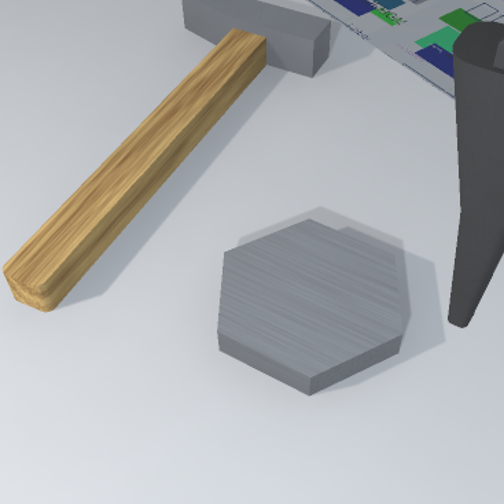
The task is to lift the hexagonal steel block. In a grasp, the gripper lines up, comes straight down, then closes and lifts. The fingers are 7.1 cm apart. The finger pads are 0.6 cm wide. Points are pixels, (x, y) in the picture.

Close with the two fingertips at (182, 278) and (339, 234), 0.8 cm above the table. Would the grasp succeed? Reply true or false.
false
